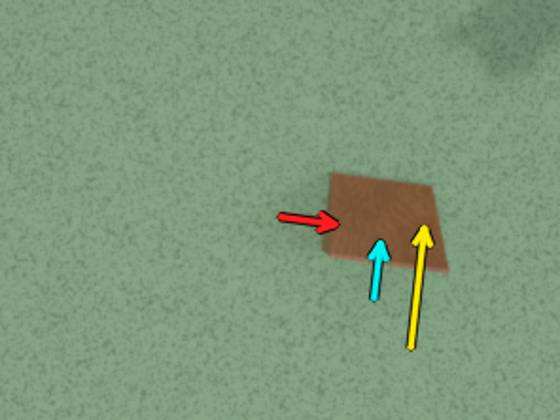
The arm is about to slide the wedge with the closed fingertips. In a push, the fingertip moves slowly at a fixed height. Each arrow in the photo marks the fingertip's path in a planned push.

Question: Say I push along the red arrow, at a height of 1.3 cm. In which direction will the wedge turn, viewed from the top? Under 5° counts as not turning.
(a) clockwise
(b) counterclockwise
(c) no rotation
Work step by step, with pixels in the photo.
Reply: The push goes from [280, 217] to [335, 224].
In the photo, it goes mostly right.
The center of mass is at [380, 230].
The push's line passes through the center of mass.
Pushing right, through the center of mass, slides it with almost no turn.
Answer: c
